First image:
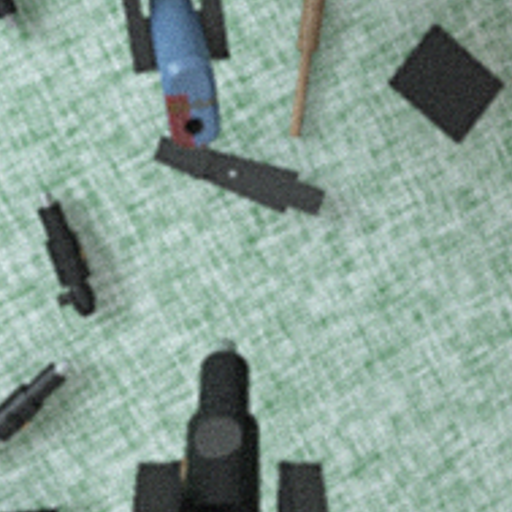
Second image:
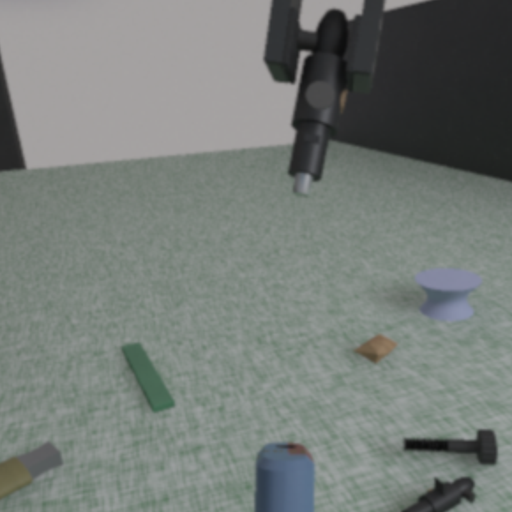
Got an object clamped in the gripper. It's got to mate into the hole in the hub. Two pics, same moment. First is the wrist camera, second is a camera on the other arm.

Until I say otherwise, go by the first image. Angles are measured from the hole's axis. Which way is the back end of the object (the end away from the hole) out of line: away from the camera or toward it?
Toward it

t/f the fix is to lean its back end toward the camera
false

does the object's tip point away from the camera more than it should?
yes

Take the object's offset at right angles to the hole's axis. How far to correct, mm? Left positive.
-3.4 mm

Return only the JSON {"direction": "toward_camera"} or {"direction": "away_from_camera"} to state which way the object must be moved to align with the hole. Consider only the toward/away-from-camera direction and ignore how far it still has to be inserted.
{"direction": "toward_camera"}

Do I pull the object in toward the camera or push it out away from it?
Pull it in toward the camera, 7.0 mm.

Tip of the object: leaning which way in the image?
Right

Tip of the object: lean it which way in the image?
Left

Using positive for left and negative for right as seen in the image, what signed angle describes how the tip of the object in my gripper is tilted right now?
-10°
